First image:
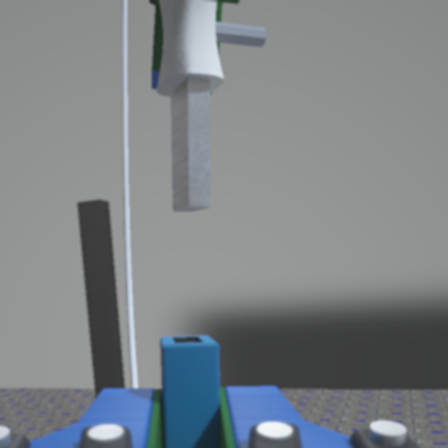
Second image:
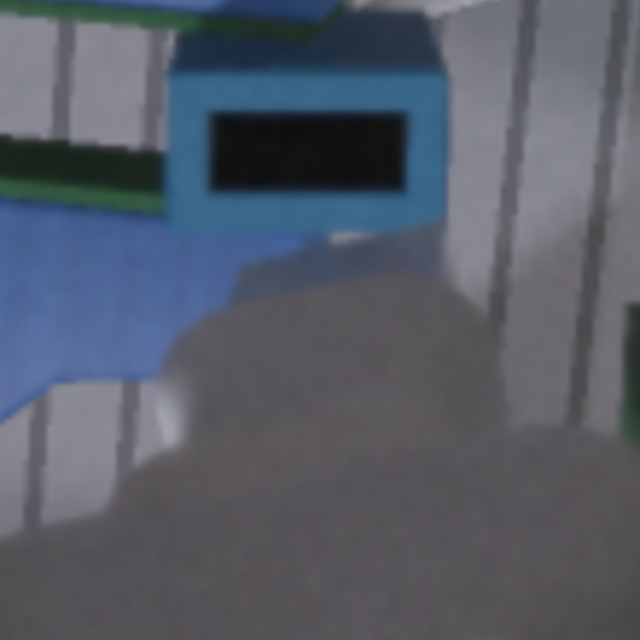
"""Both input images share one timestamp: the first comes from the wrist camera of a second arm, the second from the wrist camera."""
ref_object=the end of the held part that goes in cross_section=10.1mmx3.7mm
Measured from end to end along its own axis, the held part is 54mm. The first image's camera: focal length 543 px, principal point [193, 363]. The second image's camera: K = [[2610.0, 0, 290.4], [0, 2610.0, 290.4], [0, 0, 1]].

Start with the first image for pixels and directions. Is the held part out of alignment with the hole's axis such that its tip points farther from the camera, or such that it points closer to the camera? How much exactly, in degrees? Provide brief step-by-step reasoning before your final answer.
If it were straight, the held part would be seen about 98° from end-on
It's seen about 94° from end-on
Its back end leans 98 - 94 = 4° closer to the camera, so its tip points farther from the camera
Final answer: Farther, 4°

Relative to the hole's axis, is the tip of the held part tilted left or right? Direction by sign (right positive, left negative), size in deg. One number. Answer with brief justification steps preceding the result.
Tip at [190, 209]
30 mm back along its center line: [188, 19]
If it were straight, that would be at [186, 24]
The difference has a component of 2.5 px right
At about 6.06 px/mm, that's 2.5 / 6.06 = 0.4 mm
Its back end leans asin(0.4 / 30) = 1° that way, so its tip points left
Final answer: -1

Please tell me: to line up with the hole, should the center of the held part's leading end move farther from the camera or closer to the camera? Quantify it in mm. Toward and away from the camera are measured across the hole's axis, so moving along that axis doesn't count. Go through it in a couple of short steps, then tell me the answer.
Tip at [190, 209], hole at [187, 339]
Gap along the axis ≈ 22.5 mm
Pushed straight in, it lands at [193, 338]
Its miss has a component of 1.0 px farther from the camera
Scale that way ≈ 0.52 px/mm
Offset = 1.0 / 0.52 = 1.9 mm
Final answer: Closer, 1.9 mm

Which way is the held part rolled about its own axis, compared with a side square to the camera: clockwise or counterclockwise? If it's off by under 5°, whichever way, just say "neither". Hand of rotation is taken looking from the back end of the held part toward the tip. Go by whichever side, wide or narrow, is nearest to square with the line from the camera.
Counterclockwise

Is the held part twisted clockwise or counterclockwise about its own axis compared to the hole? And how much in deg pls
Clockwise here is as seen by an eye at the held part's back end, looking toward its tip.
Counterclockwise, 13°

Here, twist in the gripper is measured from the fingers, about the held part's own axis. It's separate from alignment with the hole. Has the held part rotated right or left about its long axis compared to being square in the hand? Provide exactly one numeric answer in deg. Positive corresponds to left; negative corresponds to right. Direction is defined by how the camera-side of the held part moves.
-13
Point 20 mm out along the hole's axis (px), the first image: [184, 223]
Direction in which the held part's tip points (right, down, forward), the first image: [0.01, 0.98, 0.20]
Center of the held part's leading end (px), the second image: [352, 275]
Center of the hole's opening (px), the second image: [307, 153]
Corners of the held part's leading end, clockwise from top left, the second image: [246, 262], [442, 219], [458, 288], [263, 330]
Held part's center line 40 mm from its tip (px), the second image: [300, 587]
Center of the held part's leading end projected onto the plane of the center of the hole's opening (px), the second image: [342, 175]
